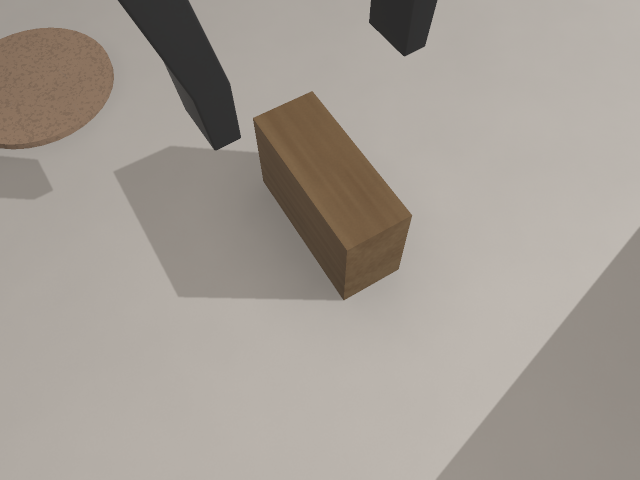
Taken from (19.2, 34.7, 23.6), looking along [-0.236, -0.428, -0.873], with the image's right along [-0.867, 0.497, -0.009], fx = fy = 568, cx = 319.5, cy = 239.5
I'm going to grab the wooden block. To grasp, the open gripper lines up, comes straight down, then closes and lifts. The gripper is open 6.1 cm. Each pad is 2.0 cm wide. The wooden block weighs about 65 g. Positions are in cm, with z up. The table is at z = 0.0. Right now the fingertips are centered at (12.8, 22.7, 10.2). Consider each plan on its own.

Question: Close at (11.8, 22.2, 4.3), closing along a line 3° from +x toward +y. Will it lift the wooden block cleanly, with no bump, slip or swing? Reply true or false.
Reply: true

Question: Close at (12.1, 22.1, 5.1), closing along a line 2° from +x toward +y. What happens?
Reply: The fingers miss it, and close on air.

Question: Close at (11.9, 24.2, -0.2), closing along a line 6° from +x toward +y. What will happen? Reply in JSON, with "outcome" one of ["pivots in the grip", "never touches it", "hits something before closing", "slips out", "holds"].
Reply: {"outcome": "hits something before closing"}
